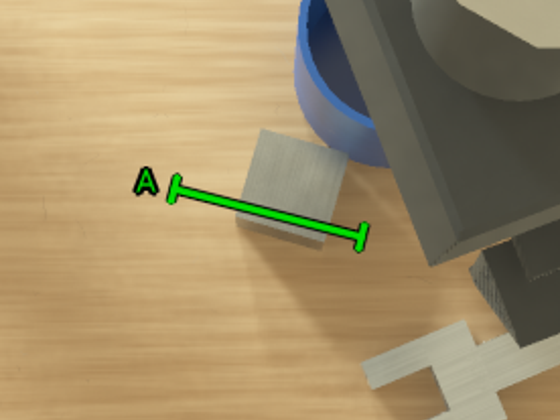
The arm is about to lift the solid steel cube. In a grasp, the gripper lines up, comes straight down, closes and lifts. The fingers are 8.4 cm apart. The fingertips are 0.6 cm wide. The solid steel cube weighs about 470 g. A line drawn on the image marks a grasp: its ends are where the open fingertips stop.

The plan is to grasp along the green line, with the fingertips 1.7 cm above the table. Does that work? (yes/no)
yes
